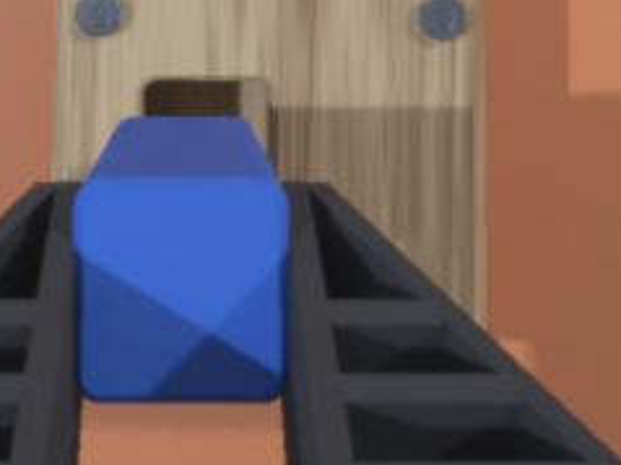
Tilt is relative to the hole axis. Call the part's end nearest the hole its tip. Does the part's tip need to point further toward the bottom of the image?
No

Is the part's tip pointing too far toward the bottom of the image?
Yes

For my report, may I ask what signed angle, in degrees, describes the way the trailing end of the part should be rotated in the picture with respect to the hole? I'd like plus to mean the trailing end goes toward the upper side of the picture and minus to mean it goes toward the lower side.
-5.2°

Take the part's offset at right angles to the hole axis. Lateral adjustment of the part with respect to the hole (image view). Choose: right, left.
Right

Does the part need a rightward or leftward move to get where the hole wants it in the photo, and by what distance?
Rightward, 3 mm

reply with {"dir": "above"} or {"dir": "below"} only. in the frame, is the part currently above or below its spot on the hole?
{"dir": "below"}

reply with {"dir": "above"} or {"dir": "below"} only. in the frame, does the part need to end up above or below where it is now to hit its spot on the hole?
{"dir": "above"}

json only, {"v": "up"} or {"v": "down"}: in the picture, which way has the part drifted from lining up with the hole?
{"v": "down"}
